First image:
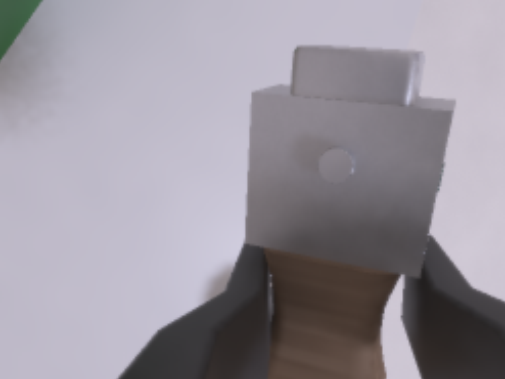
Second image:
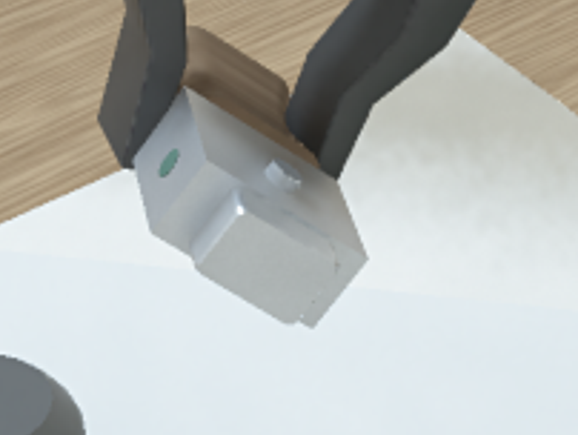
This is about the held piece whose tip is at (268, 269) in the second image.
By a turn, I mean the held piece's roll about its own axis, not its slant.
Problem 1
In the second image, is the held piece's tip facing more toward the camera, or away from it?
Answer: Toward
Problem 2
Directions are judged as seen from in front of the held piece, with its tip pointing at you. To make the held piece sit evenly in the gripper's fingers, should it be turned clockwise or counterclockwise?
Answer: Counterclockwise
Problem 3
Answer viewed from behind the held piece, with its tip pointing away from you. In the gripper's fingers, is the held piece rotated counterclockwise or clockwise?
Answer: Counterclockwise
